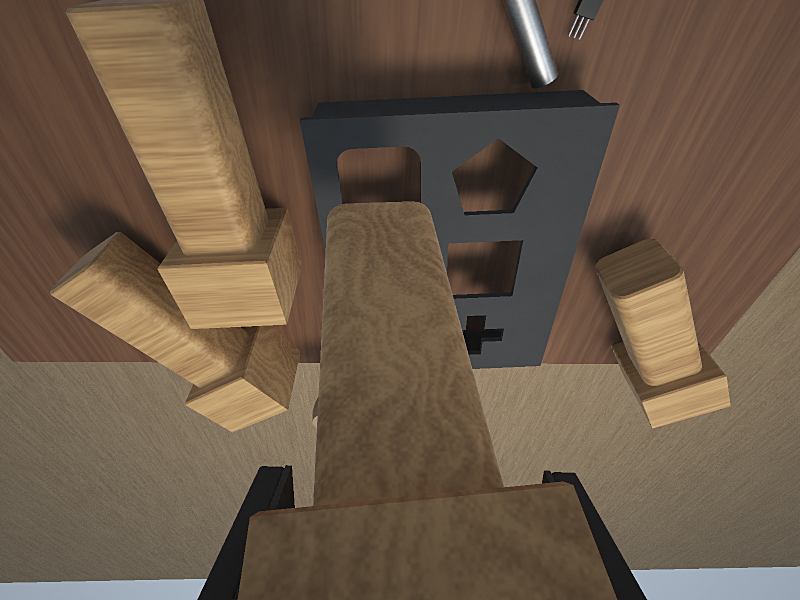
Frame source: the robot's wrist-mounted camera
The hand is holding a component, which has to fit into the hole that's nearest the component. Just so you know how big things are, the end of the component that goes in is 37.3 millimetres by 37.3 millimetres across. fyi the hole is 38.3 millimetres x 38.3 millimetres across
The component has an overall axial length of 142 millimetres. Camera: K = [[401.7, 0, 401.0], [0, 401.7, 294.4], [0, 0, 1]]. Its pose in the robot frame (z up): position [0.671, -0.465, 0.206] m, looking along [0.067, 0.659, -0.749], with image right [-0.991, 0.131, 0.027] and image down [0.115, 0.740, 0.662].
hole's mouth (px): (380, 187)
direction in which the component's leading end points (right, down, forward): [-0.10, -0.71, 0.70]
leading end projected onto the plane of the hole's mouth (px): (381, 185)

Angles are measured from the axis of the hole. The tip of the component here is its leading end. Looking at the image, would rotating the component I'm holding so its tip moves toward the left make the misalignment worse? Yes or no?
Yes
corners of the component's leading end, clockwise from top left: (328, 205), (428, 201), (422, 274), (337, 279)
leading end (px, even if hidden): (379, 243)
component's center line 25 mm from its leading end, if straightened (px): (378, 285)

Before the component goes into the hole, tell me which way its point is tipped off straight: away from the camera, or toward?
Toward

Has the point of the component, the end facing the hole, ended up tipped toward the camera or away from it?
Toward the camera

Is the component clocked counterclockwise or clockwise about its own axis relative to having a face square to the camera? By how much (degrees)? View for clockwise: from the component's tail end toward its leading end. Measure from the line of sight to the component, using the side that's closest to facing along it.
clockwise, 4°
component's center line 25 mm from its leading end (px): (384, 289)
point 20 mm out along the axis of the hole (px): (379, 209)

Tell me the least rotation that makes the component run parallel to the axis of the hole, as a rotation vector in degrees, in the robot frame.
[5, 4, 0]

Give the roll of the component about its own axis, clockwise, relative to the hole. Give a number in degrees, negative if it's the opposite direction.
3

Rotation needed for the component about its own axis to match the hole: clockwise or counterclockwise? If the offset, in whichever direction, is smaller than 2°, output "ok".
counterclockwise

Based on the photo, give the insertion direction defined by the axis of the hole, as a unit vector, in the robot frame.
[0.00, 0.00, -1.00]

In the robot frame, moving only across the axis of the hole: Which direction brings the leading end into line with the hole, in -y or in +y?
+y
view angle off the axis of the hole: 27°

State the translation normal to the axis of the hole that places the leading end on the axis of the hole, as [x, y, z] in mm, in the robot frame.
[0.5, 1.3, 0.0]
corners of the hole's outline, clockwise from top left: (334, 149), (420, 145), (421, 221), (345, 224)
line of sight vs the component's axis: 38°
